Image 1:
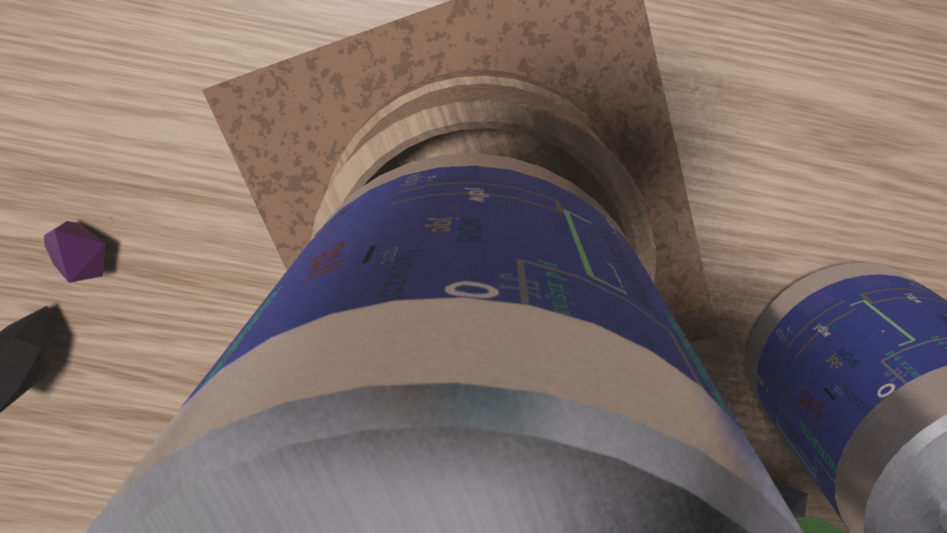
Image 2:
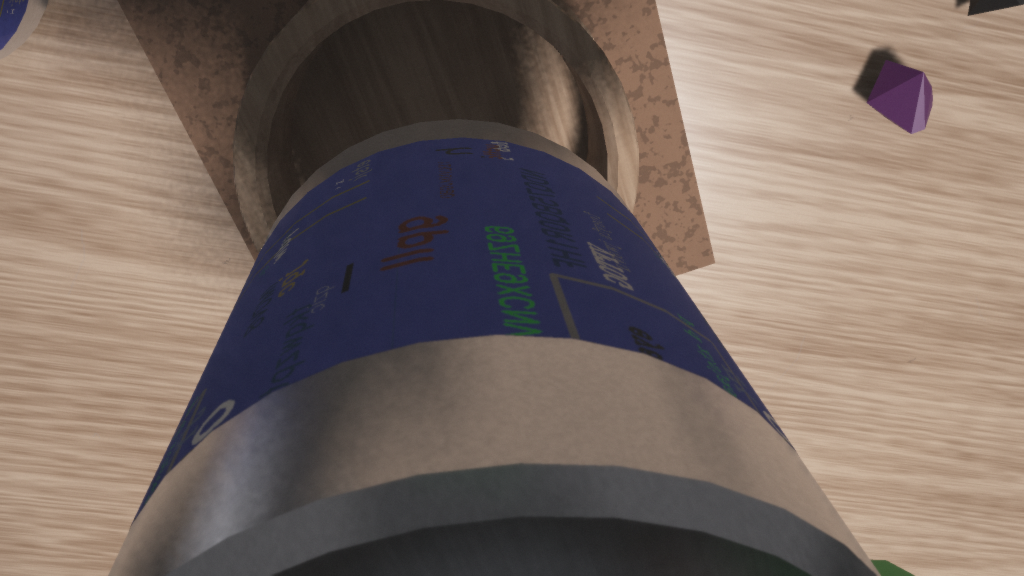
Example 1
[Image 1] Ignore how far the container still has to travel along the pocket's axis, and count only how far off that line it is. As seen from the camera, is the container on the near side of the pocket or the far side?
near
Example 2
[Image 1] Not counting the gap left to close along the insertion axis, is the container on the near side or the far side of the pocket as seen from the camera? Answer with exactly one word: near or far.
near
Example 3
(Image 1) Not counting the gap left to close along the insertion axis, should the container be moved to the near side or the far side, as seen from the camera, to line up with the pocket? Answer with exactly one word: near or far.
far
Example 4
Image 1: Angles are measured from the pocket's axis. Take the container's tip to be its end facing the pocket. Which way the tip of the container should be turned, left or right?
It should be turned to the left.
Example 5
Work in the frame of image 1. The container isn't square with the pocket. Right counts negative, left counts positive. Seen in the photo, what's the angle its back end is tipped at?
1.9°
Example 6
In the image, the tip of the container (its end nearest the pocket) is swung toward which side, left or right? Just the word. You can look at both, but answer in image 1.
right
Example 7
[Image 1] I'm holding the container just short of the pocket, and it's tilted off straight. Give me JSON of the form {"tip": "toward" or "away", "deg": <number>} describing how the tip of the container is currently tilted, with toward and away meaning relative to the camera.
{"tip": "away", "deg": 1.9}
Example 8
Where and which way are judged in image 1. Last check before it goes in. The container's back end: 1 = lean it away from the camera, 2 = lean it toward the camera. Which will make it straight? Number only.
1
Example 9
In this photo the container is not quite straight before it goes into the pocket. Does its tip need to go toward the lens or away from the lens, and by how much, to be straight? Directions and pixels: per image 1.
Toward the lens, 1.9°
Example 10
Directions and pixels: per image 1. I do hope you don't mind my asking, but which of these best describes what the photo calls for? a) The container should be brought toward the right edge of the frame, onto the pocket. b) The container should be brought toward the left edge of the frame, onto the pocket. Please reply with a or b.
a
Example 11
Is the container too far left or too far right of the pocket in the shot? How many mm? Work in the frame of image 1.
Left, 3.0 mm
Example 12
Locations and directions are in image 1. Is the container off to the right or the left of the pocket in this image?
The left
